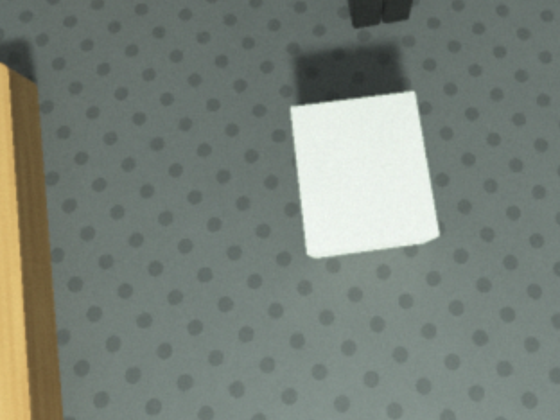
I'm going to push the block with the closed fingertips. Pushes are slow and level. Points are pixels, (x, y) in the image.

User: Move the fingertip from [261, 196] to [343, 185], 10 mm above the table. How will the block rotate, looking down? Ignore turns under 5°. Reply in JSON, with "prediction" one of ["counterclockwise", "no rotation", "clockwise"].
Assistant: {"prediction": "no rotation"}
